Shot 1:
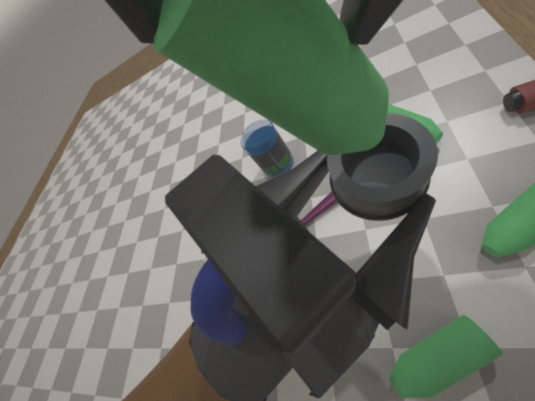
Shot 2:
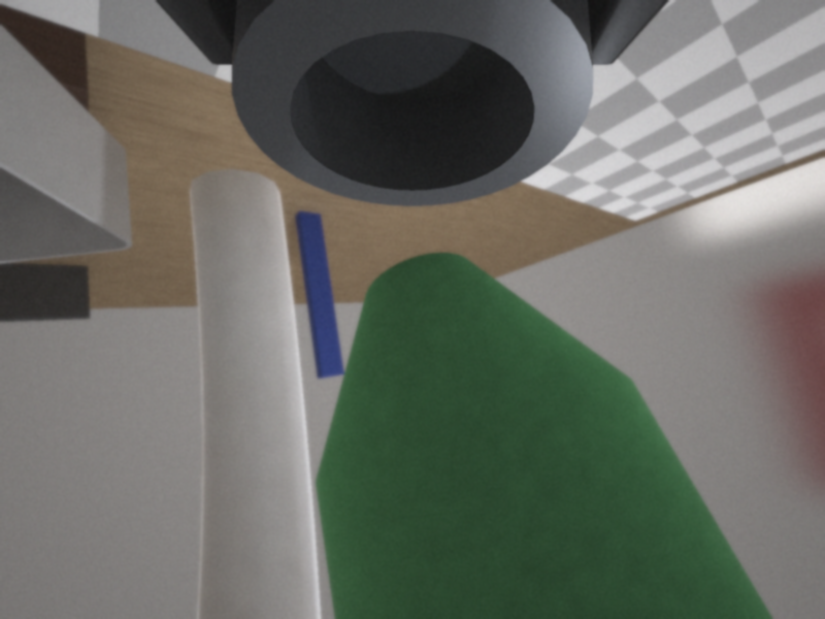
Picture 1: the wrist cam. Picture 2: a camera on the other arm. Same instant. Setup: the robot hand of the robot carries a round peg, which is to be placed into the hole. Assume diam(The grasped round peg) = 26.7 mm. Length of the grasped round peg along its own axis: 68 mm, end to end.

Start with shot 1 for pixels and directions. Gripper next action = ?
Tilt the round peg's back end 24° right and 7° to the far side, pivoting on its leading end. Shift the round peg 4 mm right and 4 mm to the far side. Then slide it straight in.
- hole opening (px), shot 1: (378, 154)
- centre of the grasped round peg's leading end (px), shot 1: (367, 134)
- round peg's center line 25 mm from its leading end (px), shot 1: (327, 98)
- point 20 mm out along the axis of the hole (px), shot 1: (380, 126)
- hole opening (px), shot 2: (412, 135)
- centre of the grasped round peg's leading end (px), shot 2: (420, 289)
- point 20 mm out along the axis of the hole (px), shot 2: (412, 283)
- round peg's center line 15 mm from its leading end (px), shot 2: (469, 429)
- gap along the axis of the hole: 22 mm
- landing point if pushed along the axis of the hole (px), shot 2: (420, 102)
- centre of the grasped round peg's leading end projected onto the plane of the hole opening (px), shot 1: (366, 164)
